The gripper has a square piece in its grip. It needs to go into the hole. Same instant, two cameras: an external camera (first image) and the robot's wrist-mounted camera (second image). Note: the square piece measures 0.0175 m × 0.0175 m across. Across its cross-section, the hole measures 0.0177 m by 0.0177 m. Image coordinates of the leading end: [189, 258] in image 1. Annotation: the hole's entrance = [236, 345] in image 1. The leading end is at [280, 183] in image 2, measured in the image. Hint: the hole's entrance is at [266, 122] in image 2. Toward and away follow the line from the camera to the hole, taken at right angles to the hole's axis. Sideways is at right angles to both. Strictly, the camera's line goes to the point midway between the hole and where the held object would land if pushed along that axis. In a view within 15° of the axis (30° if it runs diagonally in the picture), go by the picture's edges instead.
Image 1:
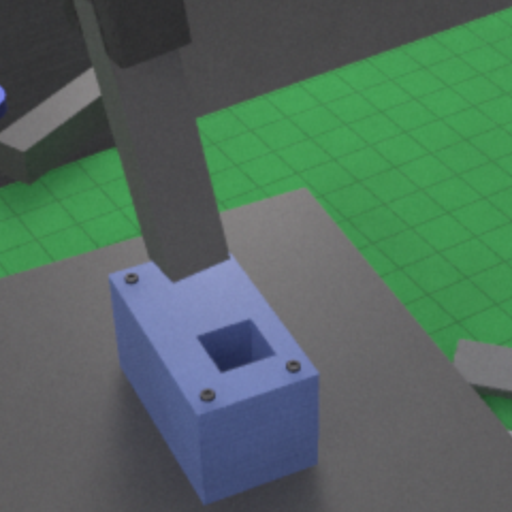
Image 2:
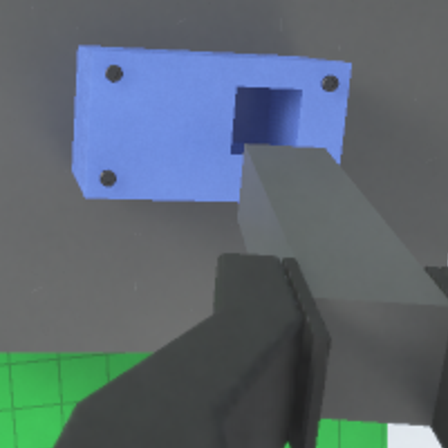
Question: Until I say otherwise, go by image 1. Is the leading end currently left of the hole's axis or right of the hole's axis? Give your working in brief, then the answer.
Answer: Leading end at [189, 258], hole at [236, 345]
Gap along the axis ≈ 30.8 mm
Pushed straight in, it lands at [195, 342]
Its miss has a component of 40.6 px left
Scale that way ≈ 3.45 px/mm
Offset = 40.6 / 3.45 = 11.8 mm
=> Left

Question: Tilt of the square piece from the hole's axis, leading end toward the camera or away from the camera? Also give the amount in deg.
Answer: Toward, 8°

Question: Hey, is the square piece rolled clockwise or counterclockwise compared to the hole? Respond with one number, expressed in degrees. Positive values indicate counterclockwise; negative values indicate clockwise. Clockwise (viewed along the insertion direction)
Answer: 1

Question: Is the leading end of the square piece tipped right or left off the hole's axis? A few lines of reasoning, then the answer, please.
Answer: Leading end at [189, 258]
50 mm back along its center line: [143, 88]
If it were straight, that would be at [177, 97]
The difference has a component of 34.3 px left
At about 4.03 px/mm, that's 34.3 / 4.03 = 8.5 mm
Its back end leans asin(8.5 / 50) = 10° that way, so its leading end points right
=> Right

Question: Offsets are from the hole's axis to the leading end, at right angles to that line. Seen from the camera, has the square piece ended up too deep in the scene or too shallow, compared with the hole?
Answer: Too deep

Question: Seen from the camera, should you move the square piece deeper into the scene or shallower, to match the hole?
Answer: Shallower

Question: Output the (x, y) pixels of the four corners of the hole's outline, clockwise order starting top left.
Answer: [195, 336], [250, 318], [277, 354], [220, 373]

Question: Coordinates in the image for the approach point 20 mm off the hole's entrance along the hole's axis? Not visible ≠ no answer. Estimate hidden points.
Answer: [233, 291]

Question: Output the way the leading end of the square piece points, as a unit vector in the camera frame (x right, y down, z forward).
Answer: [0.18, 0.73, 0.66]

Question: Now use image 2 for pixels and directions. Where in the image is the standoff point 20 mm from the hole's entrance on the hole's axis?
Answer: [295, 133]

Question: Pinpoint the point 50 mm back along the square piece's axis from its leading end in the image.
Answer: [328, 277]

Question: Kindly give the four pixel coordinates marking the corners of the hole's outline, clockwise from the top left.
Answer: [236, 86], [302, 89], [295, 156], [230, 154]

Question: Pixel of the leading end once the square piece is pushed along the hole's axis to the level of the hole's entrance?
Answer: [238, 159]
